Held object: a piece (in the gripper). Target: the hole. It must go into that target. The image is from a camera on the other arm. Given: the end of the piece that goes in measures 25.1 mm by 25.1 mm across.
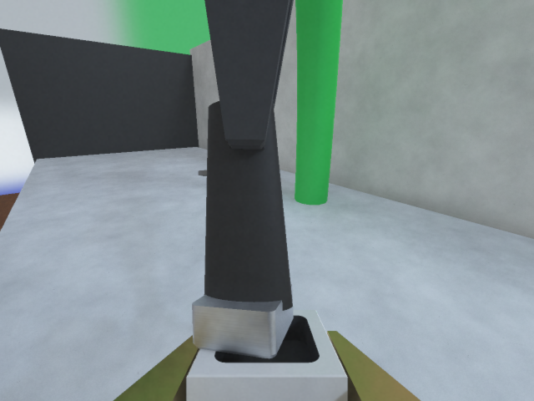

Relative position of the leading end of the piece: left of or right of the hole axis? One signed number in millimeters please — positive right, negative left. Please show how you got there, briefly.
Tip at (247, 332), hole at (267, 334)
Gap along the axis ≈ 0.6 mm
Pushed straight in, it lands at (247, 334)
Its miss has a component of 19.1 px left
Scale that way ≈ 3.18 px/mm
Offset = 19.1 / 3.18 = 6.0 mm
Final answer: -6.0

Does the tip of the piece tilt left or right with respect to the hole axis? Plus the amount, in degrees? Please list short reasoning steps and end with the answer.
Tip at (247, 332)
50 mm back along its center line: (242, 174)
If it were straight, that would be at (248, 173)
The difference has a component of 5.9 px left
At about 3.14 px/mm, that's 5.9 / 3.14 = 1.9 mm
Its rear end leans asin(1.9 / 50) = 2° that way, so its tip points right
Final answer: 2° right

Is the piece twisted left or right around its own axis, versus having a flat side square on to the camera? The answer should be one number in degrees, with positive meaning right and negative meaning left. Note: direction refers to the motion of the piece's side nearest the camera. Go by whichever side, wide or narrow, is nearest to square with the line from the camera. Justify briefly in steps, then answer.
Across its tip, its midline runs from (214, 328) to (284, 336)
Square to the camera, that would run from (209, 335) to (285, 329)
So it's rolled about 23° left
Final answer: -23

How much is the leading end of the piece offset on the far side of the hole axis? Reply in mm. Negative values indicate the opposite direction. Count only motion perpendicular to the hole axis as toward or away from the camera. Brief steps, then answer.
Tip at (247, 332), hole at (267, 334)
Gap along the axis ≈ 0.6 mm
Pushed straight in, it lands at (247, 334)
Its miss has a component of 0.7 px away from the camera
Scale that way ≈ 1.61 px/mm
Offset = 0.7 / 1.61 = 0.4 mm
Final answer: 0.4

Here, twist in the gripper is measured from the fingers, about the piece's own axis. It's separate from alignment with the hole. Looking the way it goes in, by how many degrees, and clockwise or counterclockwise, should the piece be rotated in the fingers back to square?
It should be rotated 17° counterclockwise back to square.

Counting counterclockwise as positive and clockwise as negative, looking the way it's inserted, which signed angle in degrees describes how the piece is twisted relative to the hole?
-17°

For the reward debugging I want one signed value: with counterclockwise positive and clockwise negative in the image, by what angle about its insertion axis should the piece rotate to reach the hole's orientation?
17°
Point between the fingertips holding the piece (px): (248, 154)
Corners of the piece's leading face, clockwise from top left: (193, 347), (229, 313), (292, 319), (274, 359)
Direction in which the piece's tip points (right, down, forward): [0.04, 1.00, -0.03]
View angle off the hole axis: 63°
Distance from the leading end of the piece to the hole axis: 6.0 mm
